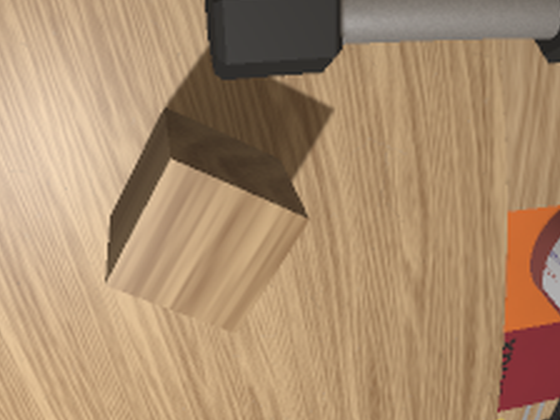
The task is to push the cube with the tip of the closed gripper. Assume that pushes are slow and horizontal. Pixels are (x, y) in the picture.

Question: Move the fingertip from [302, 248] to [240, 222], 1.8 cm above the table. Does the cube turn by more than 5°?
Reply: No
